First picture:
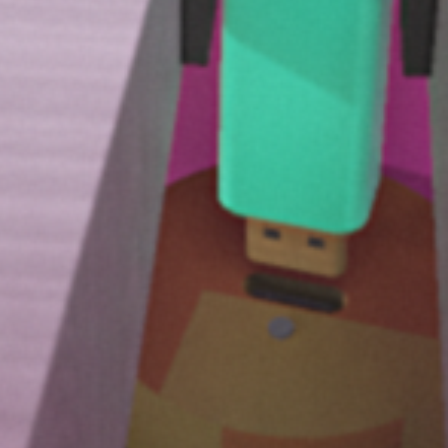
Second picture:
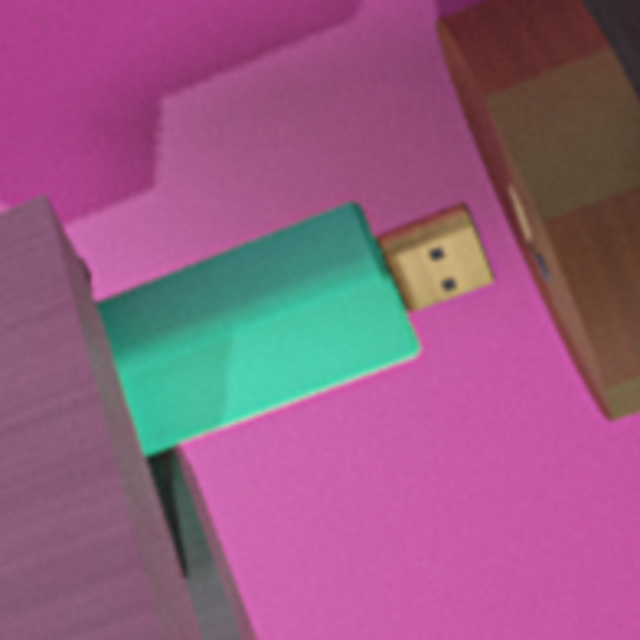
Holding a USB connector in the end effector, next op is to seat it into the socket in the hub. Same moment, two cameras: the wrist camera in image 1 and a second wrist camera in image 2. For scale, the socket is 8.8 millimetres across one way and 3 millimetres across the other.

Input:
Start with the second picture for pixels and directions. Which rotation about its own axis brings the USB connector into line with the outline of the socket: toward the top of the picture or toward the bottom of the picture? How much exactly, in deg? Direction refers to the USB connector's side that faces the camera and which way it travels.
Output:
0.0°
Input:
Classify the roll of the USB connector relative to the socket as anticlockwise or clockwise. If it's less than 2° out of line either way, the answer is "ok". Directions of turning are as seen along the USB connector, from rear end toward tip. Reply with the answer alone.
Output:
ok
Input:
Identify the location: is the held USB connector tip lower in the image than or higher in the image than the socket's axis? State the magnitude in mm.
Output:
0 mm
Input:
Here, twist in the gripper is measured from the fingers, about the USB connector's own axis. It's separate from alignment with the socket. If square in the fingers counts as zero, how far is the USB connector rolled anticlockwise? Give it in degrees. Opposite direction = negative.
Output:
-11.9
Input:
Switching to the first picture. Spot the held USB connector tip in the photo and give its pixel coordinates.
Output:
[296, 260]
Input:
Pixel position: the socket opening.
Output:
[293, 292]
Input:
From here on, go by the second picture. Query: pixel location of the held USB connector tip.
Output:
[480, 241]
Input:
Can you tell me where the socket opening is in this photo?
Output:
[524, 225]
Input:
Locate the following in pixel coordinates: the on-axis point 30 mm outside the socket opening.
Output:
[151, 367]
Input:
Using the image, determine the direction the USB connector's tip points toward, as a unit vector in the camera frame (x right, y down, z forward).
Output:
[0.90, -0.38, -0.21]
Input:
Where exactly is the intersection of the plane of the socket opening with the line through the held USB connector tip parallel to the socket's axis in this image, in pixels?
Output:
[524, 224]
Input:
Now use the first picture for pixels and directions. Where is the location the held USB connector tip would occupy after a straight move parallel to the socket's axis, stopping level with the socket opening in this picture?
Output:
[294, 292]
